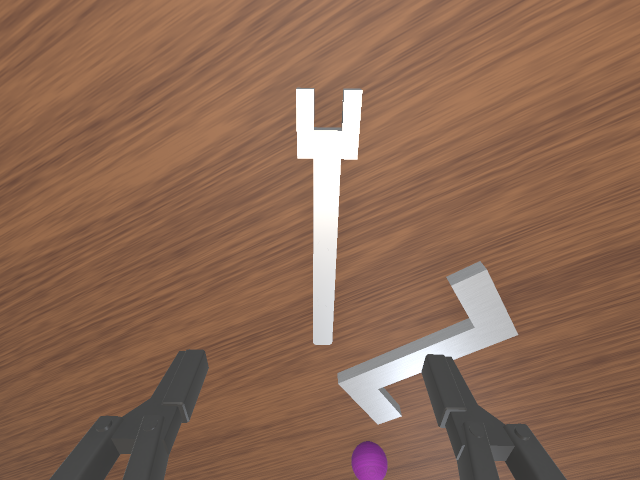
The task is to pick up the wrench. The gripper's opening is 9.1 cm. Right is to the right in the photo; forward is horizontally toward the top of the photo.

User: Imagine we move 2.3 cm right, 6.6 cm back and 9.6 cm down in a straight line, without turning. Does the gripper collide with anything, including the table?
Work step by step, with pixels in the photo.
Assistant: Path of the gripper's tip: [315, 361] to [346, 317]
Height above the table: 10.9 cm to 1.3 cm
Nothing is in the way.
Answer: No
